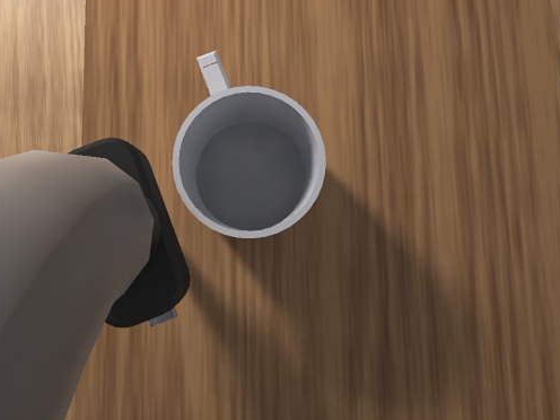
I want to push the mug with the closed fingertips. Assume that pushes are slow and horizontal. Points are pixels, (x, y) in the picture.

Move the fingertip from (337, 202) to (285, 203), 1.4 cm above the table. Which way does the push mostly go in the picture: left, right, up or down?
left

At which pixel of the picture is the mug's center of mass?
(246, 161)

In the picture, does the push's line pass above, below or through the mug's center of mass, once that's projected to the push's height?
Below it

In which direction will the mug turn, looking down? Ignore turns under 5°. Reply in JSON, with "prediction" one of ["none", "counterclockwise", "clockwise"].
{"prediction": "clockwise"}
